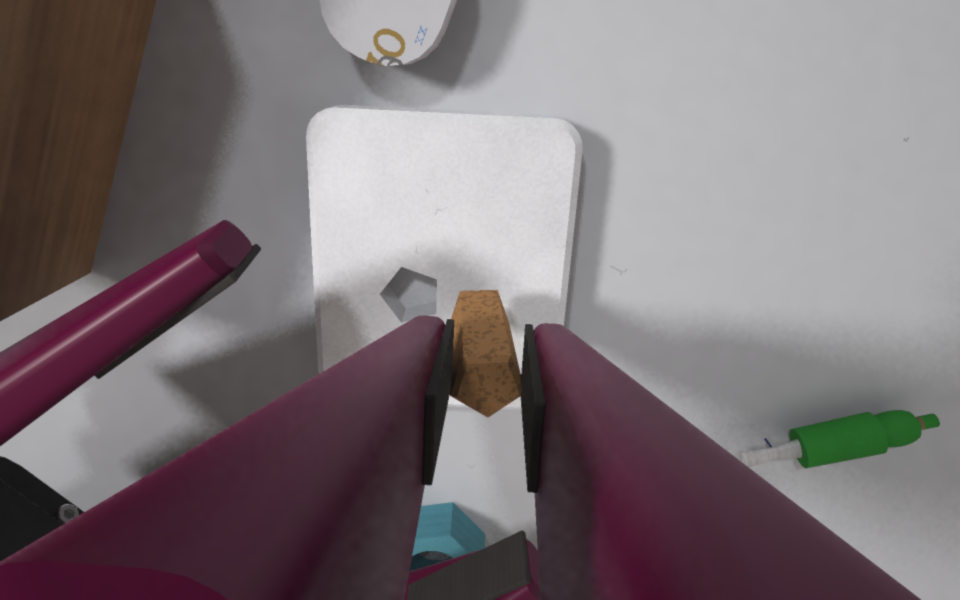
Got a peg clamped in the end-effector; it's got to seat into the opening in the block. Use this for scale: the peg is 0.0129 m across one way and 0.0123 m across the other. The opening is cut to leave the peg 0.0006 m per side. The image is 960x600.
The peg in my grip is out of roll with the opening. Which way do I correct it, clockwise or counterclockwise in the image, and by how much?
Clockwise, by 21°.
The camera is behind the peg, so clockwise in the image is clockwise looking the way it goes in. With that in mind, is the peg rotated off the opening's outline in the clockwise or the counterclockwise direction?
It's rotated off in the counterclockwise direction.
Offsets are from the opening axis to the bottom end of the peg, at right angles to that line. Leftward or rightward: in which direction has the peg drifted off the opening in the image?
Rightward
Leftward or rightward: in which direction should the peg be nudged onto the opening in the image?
Leftward
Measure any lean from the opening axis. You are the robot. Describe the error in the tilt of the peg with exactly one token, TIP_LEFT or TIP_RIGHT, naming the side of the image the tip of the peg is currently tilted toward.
TIP_LEFT
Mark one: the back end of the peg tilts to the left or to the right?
right
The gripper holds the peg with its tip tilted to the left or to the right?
The tip is tilted to the left.
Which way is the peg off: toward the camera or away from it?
Toward the camera, 3.9 mm.
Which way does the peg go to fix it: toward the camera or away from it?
Away from the camera, 3.9 mm.
